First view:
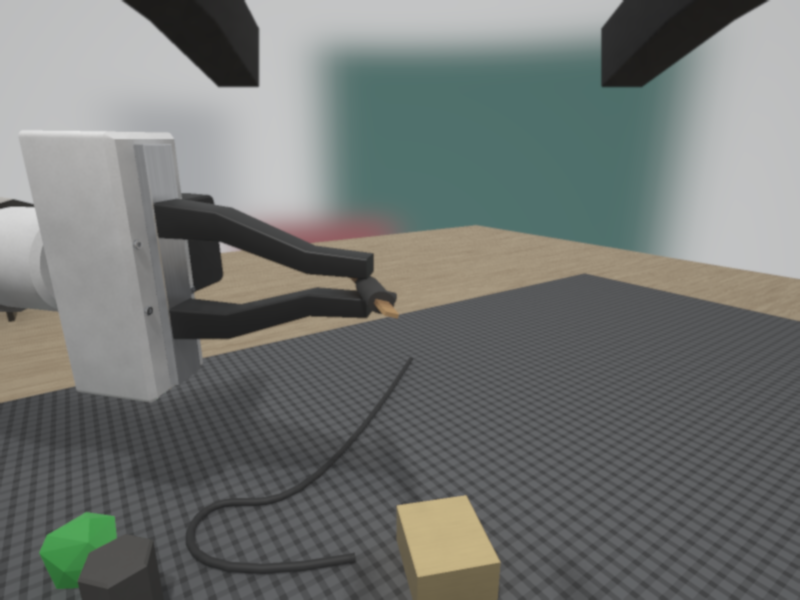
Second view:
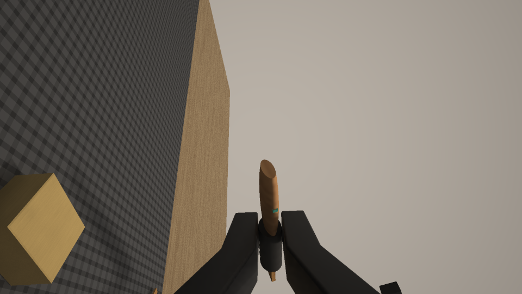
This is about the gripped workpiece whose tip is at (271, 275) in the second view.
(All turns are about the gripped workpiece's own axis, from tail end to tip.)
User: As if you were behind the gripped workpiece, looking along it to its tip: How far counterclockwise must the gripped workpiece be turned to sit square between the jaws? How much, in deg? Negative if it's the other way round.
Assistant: -18
